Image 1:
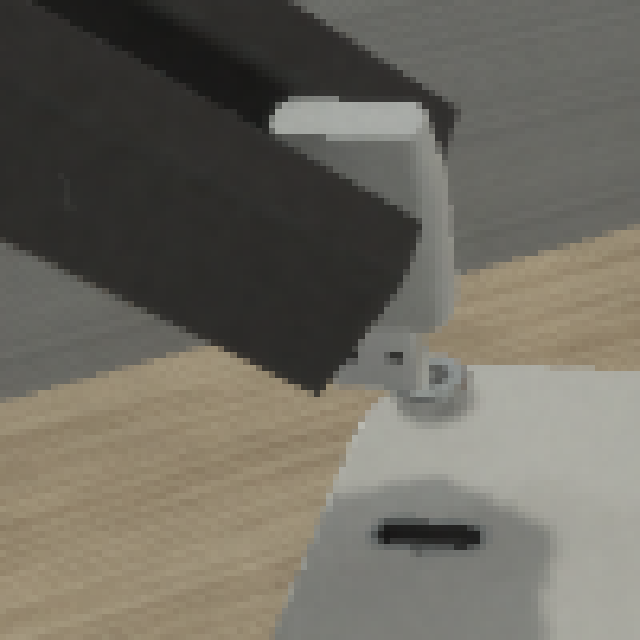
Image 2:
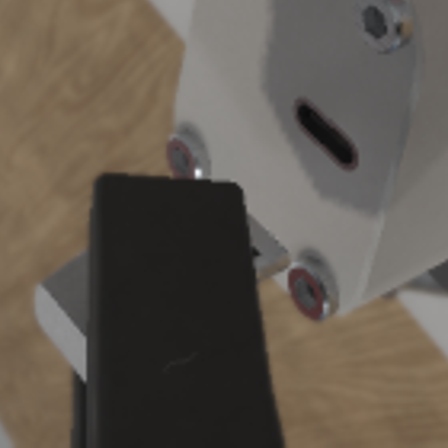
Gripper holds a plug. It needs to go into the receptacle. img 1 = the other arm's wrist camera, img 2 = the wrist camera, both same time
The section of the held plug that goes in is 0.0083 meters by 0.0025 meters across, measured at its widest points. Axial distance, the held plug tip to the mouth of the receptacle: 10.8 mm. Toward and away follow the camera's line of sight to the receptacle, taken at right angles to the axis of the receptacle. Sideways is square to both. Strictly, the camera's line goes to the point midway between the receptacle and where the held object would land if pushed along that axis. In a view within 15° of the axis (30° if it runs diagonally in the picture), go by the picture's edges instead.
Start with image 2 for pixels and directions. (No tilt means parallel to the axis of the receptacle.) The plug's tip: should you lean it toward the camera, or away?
away

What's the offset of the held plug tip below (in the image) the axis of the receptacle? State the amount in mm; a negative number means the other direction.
7

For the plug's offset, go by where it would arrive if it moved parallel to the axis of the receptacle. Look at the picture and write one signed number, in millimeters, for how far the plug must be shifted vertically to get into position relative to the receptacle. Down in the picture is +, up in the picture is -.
-7 mm

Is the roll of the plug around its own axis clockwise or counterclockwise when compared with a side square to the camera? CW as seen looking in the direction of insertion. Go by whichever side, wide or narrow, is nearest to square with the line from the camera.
counterclockwise

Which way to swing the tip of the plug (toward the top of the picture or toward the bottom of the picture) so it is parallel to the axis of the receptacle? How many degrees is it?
down, 2°

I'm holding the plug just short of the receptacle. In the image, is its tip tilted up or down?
Up
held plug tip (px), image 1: (379, 382)
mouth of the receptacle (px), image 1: (428, 535)
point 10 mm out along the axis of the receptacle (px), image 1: (415, 438)
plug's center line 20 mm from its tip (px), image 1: (353, 168)
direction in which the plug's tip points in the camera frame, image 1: [-0.02, 0.79, 0.61]
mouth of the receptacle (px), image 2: (325, 133)
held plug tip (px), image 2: (265, 236)
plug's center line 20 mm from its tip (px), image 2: (106, 319)
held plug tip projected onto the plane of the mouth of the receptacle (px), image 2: (341, 200)
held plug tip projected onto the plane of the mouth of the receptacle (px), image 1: (395, 486)
